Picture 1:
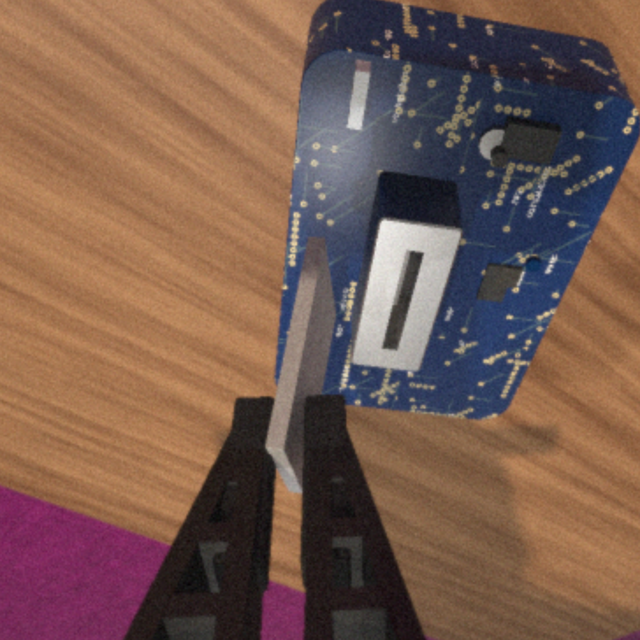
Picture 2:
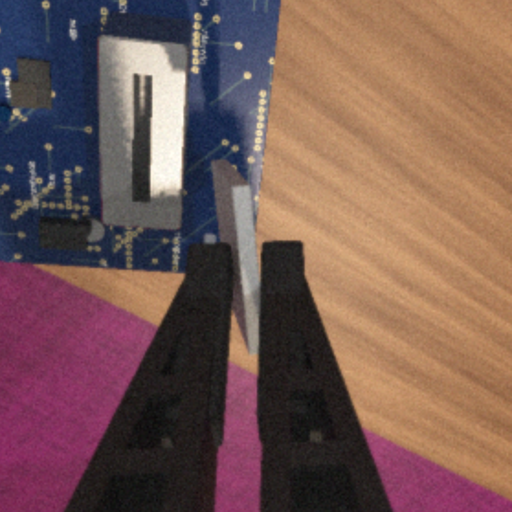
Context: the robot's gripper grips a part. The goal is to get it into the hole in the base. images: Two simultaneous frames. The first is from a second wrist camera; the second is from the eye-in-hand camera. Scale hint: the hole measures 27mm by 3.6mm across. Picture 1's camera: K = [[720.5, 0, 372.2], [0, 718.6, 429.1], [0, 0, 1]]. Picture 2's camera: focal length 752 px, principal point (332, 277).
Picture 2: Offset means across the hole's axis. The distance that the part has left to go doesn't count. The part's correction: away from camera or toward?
Toward the camera.
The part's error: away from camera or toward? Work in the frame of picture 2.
Away from the camera.
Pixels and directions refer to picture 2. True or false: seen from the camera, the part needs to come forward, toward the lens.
True
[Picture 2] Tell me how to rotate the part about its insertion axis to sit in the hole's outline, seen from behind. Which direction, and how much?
Clockwise, 9 degrees
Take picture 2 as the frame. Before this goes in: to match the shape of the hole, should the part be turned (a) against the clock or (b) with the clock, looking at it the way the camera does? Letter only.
b
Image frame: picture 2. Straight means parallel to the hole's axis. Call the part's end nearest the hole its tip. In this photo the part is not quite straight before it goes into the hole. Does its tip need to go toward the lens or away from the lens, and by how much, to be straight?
Toward the lens, 21°
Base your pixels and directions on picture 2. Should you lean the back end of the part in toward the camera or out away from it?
away
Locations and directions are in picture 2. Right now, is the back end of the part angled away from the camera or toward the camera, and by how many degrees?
Toward the camera, 21 degrees
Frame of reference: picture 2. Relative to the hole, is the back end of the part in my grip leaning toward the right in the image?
Yes
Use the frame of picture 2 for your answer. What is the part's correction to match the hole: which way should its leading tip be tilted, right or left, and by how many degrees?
Right, 3 degrees
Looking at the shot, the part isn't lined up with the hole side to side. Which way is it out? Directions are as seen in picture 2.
Right
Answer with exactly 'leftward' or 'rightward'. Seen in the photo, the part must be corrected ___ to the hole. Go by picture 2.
leftward
